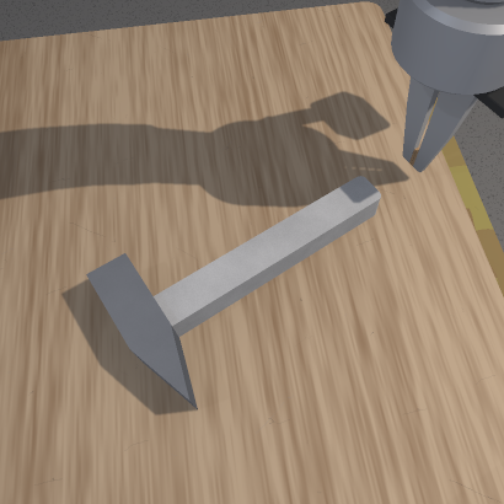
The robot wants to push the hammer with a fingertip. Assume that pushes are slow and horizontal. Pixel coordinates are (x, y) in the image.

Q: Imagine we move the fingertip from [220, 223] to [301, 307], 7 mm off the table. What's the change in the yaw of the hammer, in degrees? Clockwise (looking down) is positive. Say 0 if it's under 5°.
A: 38
